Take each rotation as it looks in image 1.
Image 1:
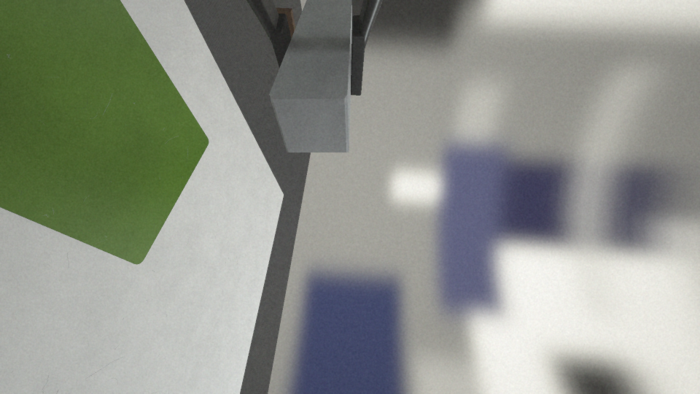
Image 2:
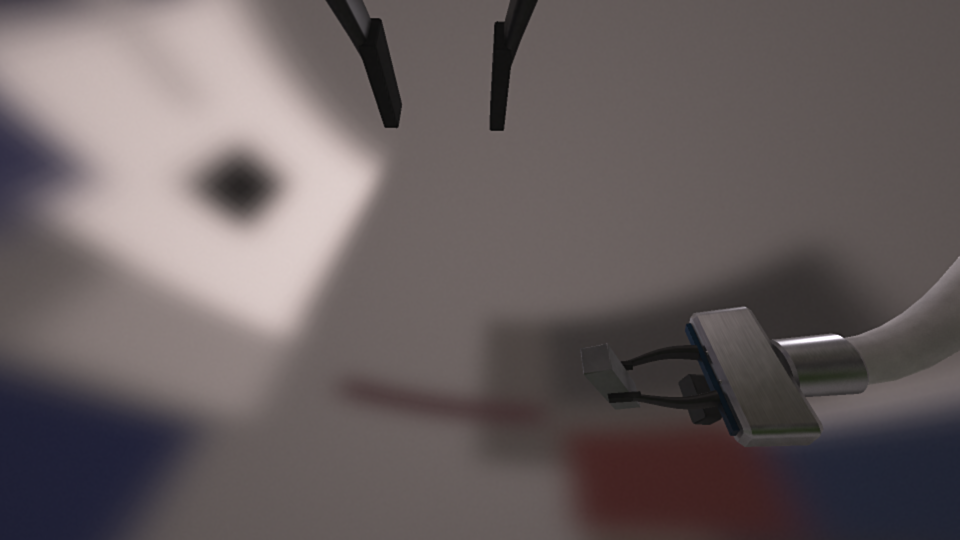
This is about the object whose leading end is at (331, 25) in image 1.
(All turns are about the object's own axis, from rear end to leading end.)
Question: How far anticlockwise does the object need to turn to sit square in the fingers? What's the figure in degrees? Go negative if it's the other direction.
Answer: -2
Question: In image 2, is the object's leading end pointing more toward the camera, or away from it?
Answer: toward
